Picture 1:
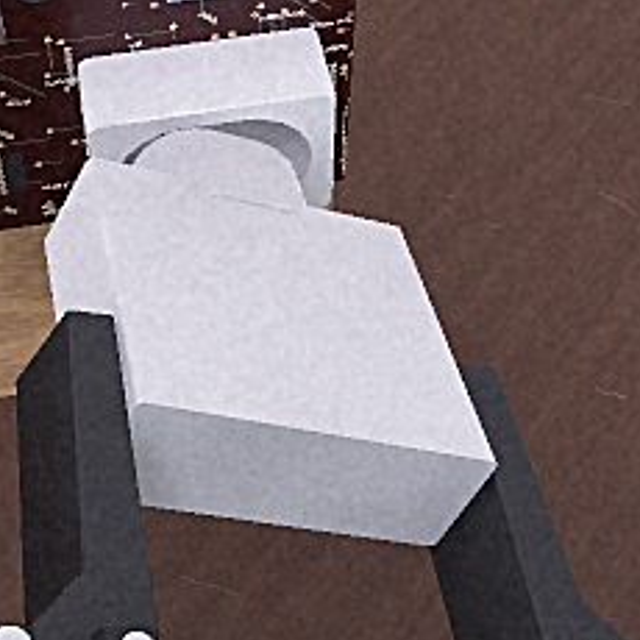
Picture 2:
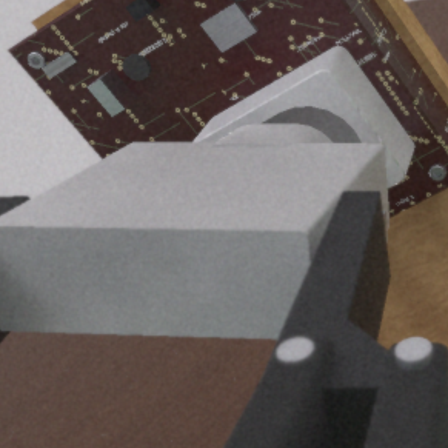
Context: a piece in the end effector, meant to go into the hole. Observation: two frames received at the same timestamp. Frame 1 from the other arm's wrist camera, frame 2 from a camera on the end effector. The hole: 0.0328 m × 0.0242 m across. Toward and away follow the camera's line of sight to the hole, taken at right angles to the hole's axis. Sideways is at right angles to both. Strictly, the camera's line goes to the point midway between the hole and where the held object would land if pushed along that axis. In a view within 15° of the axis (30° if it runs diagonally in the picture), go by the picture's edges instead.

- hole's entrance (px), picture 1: (214, 170)
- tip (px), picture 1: (210, 179)
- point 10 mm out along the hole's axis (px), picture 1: (224, 219)
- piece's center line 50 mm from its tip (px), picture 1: (279, 420)
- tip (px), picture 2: (282, 165)
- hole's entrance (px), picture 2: (296, 163)
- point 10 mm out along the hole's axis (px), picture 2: (283, 185)
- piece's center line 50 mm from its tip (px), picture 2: (175, 257)
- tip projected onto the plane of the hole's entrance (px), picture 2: (286, 158)
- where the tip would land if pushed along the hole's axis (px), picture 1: (207, 163)

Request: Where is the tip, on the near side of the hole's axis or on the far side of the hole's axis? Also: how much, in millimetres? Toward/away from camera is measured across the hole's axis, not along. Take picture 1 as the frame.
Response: near side, 2.3 mm

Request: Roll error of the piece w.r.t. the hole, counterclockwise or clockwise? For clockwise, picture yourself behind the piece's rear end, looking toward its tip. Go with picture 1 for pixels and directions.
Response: clockwise

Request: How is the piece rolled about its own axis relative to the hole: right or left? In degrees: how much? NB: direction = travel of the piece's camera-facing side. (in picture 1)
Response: right, 29°

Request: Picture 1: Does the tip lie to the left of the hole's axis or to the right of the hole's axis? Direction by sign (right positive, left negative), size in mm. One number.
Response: -1.0

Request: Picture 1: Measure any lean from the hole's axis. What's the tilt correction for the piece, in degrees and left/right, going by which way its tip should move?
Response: 3° right

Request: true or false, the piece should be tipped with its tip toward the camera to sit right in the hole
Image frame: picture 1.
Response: true
